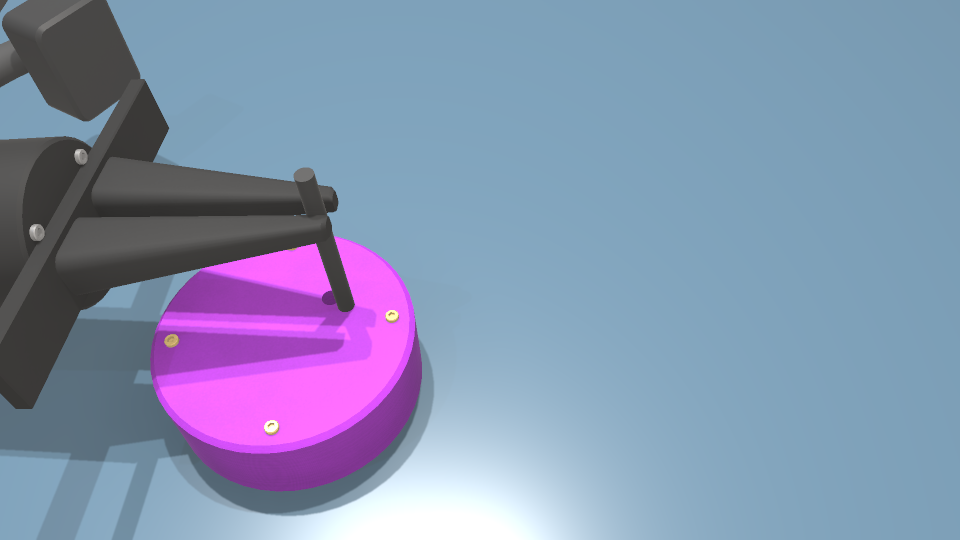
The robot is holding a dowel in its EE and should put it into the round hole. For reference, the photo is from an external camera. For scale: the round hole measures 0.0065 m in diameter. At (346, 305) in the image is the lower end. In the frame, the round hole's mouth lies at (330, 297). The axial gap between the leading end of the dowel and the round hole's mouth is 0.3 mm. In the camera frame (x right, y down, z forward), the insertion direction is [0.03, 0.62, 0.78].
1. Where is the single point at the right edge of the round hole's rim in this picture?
(339, 295)

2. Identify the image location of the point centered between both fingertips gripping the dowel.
(332, 213)

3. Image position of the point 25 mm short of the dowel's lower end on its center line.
(331, 259)

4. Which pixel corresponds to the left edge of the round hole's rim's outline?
(321, 300)

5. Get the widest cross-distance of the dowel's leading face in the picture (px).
17

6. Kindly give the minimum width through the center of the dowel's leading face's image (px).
13

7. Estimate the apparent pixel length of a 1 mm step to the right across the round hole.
2.8

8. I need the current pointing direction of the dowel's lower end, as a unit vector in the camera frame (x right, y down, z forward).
[0.07, 0.63, 0.77]

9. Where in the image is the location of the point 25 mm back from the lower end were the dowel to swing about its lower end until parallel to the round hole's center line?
(334, 260)

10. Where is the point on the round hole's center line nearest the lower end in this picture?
(330, 297)

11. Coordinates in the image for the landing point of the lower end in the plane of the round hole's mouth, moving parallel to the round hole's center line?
(346, 305)

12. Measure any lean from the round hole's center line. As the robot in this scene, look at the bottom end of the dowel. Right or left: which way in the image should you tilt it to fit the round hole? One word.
left

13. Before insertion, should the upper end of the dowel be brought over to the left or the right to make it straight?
right

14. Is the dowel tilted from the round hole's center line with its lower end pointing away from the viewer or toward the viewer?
toward

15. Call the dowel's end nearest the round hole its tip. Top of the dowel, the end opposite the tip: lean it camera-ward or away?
Camera-ward

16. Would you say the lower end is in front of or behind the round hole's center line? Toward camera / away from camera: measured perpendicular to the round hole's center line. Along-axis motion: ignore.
in front

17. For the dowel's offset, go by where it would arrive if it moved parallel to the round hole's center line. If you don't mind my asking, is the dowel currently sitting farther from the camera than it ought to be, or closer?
closer
